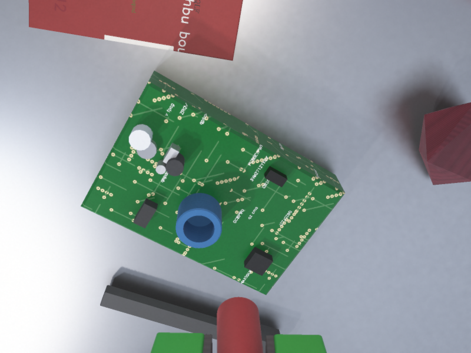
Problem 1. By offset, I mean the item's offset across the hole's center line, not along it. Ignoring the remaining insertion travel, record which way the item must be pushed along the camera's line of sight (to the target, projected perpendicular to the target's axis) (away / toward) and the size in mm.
Away, 4.4 mm

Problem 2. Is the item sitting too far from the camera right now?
No

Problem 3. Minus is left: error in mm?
10.8 mm
